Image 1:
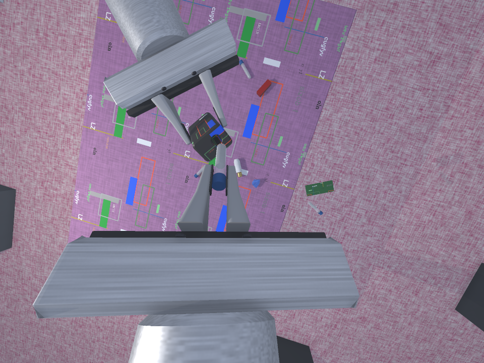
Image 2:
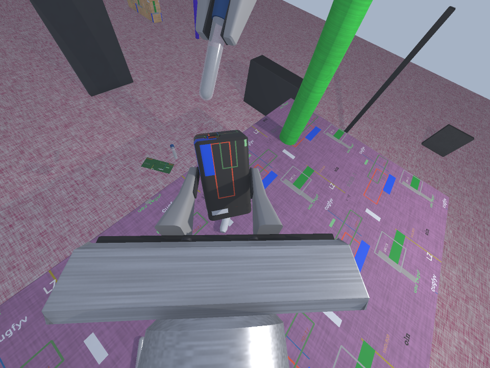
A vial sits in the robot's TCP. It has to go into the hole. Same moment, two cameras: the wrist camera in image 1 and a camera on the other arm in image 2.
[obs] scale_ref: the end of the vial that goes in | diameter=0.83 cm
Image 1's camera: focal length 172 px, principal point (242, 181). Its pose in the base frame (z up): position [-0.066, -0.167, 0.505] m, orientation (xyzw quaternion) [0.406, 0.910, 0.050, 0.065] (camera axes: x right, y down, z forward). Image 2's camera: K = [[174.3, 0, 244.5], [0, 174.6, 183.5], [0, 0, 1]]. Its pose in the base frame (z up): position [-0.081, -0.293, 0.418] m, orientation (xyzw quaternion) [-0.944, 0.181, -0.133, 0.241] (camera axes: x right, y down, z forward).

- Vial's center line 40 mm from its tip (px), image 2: (220, 22)
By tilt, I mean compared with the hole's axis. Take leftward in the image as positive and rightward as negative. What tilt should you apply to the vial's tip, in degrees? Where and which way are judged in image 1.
16°
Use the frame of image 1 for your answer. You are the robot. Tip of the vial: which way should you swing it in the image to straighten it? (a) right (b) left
b
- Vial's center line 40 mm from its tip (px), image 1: (219, 177)
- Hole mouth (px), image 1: (216, 140)
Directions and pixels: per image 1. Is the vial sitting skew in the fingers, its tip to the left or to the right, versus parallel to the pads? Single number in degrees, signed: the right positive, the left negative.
0
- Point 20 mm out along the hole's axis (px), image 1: (221, 146)
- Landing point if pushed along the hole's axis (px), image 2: (210, 137)
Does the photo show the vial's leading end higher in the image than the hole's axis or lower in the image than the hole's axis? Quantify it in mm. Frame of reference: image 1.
Higher, 2.4 mm
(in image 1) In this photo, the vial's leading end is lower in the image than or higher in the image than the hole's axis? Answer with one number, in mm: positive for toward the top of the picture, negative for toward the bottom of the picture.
2.4
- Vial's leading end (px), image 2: (204, 99)
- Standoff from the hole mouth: 22.9 mm
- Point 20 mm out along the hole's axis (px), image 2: (207, 104)
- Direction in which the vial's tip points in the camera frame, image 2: [-0.29, 0.90, 0.32]
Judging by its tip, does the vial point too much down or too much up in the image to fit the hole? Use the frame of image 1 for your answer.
up
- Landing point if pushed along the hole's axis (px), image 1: (216, 137)
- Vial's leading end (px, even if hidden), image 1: (221, 145)
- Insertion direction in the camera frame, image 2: [0.05, 0.88, 0.48]
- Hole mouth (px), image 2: (212, 136)
